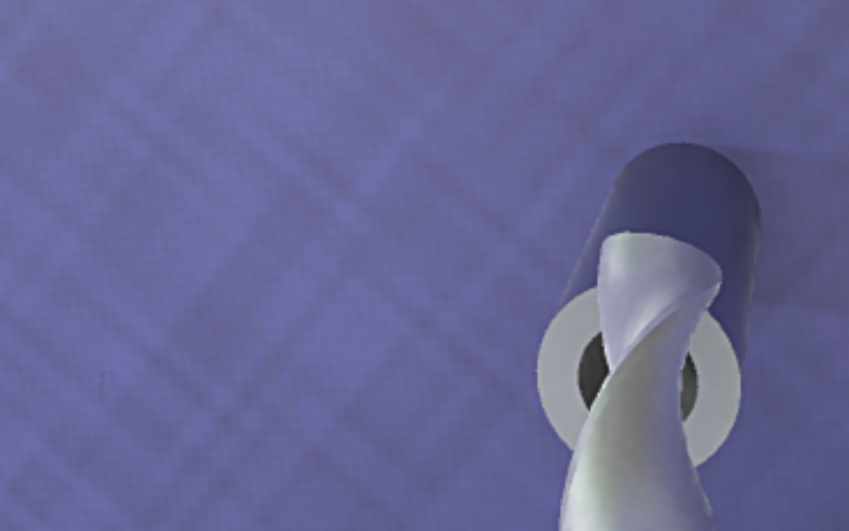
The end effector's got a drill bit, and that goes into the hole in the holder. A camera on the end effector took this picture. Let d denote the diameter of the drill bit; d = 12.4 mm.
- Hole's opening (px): (637,380)
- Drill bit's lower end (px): (661,259)
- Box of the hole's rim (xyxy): [577, 322, 698, 439]
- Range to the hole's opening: 15.7 cm
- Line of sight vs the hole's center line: 27°
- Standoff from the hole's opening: 4 mm
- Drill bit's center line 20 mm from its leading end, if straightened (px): (635,346)
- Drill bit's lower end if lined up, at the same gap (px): (632,400)
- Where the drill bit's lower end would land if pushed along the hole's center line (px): (666,243)
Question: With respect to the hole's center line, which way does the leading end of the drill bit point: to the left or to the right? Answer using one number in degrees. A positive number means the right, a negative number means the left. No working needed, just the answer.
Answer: -7
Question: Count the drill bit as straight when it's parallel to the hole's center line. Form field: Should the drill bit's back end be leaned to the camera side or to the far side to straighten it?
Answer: The back end should be leaned 15° to the camera side.
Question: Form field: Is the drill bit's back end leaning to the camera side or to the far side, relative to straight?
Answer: The back end leans 15° to the far side.
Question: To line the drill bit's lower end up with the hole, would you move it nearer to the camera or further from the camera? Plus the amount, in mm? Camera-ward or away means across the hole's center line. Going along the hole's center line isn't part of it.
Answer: 15 mm further
